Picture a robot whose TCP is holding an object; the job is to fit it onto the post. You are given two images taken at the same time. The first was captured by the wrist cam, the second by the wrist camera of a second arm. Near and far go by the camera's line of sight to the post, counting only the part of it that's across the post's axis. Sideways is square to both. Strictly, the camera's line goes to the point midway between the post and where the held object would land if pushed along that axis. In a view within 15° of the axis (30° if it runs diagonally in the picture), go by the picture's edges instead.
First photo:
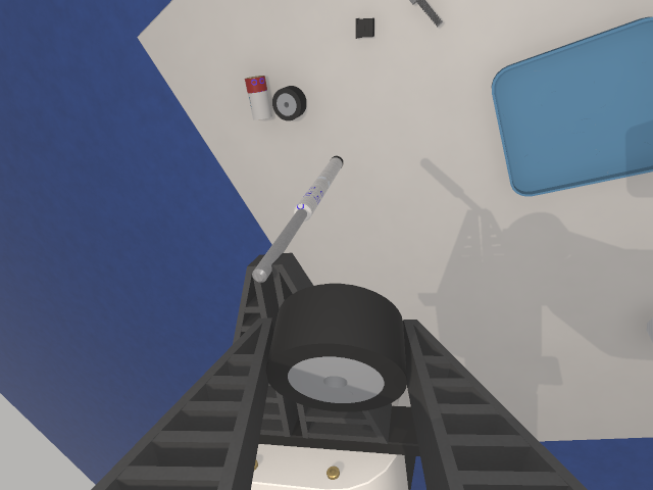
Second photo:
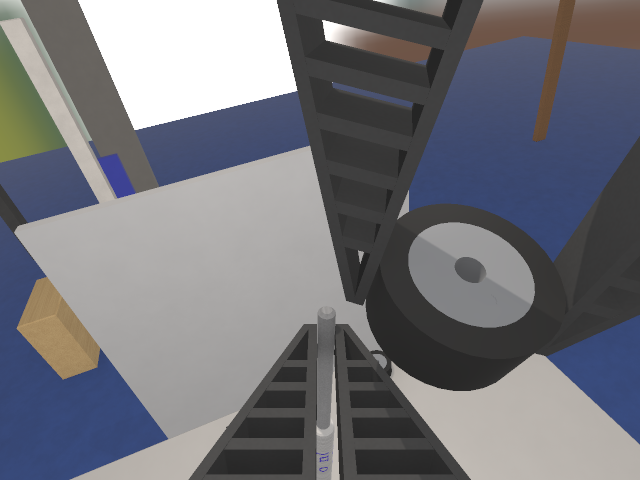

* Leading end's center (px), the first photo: (339, 322)
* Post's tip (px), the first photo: (258, 277)
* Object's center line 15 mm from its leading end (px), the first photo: (336, 365)
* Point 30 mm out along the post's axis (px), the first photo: (220, 332)
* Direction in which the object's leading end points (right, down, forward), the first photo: [0.09, -0.69, 0.72]
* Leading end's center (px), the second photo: (441, 313)
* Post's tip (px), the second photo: (326, 310)
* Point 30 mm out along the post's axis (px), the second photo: (329, 223)
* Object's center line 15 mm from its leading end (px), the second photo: (462, 281)
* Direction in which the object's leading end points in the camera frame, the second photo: [-0.06, 0.62, 0.78]
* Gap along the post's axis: 10.8 mm
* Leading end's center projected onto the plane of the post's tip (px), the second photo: (433, 341)
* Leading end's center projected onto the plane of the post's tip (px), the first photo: (345, 302)
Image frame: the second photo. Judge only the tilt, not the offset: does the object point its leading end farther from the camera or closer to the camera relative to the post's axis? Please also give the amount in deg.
Farther, 17 degrees
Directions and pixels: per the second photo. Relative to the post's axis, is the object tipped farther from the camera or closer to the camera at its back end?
Closer
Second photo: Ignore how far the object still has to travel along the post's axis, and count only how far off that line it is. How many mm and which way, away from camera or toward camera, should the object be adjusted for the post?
5.0 mm away from the camera.
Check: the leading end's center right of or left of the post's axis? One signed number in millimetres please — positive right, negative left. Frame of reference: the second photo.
30.8
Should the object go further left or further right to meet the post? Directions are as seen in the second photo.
left
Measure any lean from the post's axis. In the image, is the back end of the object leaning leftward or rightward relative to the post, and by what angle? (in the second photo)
Rightward, 7°
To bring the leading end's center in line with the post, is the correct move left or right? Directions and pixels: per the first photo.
Left
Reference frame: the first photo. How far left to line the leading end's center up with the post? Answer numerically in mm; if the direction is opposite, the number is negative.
30.7
